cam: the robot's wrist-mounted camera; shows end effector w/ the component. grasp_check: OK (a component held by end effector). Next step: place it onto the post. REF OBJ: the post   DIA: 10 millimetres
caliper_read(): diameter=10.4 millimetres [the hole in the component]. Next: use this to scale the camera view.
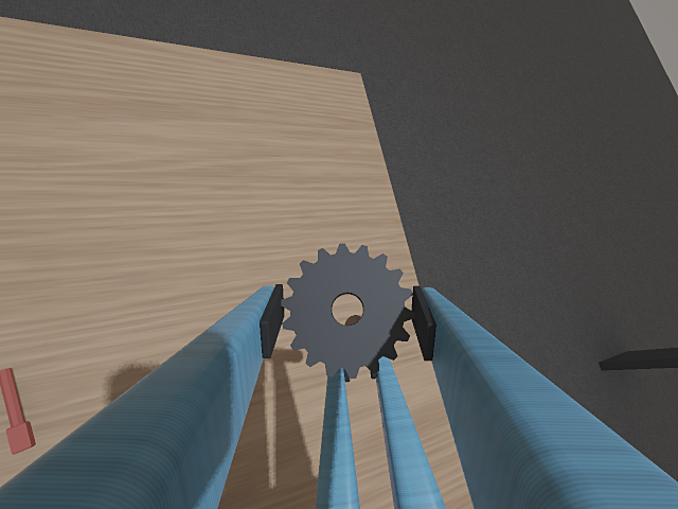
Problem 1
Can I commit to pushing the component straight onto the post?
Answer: No. Tilt the component's back end 9° toward the top of the picture, pivoting on its leading end. Shift the component 0.37 cm to the right. Then guide it straight on.
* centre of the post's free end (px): (355, 326)
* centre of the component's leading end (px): (347, 309)
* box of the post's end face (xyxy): [346, 316, 365, 336]
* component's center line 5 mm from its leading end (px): (347, 309)
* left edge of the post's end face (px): (346, 326)
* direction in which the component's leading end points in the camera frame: [0.02, 0.17, 0.98]
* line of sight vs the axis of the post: 8°
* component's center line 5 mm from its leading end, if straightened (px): (347, 306)
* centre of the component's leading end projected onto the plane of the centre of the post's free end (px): (347, 326)
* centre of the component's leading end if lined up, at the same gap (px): (358, 309)
